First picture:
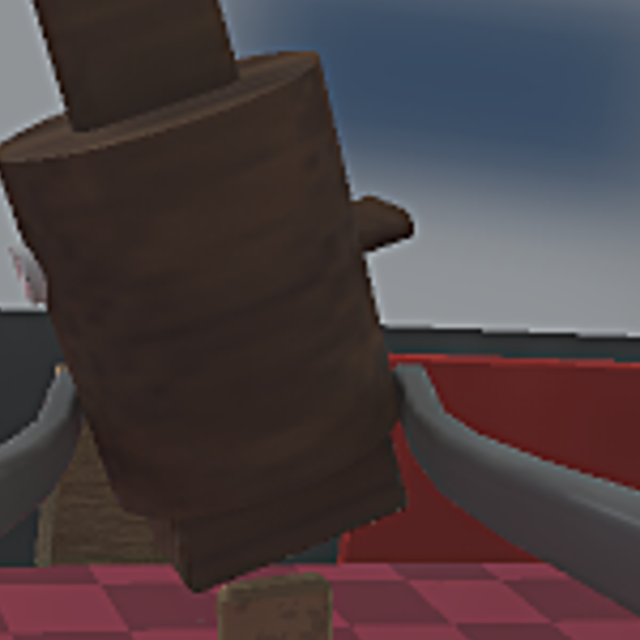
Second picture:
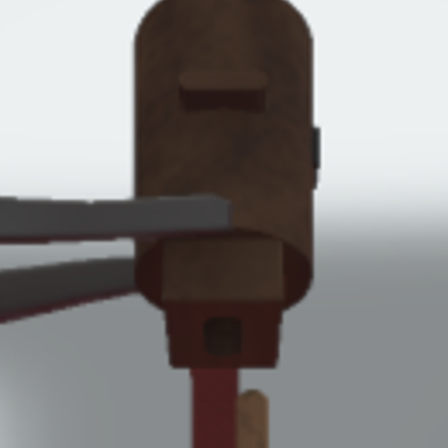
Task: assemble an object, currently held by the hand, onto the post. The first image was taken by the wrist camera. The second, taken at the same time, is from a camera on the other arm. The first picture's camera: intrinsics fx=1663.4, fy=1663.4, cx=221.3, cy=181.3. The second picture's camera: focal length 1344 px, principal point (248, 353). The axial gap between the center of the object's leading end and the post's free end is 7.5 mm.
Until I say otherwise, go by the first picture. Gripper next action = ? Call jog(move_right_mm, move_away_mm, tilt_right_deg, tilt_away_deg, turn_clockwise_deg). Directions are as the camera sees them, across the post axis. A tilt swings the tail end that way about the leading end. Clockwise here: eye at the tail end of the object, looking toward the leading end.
jog(-0.6, 3.7, 14, 5, 1)

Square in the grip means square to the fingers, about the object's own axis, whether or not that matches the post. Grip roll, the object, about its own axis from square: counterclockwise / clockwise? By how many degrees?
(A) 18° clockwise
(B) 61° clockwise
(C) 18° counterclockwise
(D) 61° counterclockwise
C
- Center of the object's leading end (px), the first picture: (279, 524)
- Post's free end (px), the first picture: (274, 580)
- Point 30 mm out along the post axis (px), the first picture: (270, 297)
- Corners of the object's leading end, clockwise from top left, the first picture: (152, 541), (356, 459), (413, 507), (193, 597)
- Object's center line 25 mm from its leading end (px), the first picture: (212, 295)
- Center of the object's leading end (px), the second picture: (223, 337)
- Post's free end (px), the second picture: (252, 393)
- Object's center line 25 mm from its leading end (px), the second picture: (223, 171)
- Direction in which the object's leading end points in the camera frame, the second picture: [0.01, 0.92, -0.38]
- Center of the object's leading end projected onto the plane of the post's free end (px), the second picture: (223, 394)
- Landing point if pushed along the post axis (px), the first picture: (280, 595)
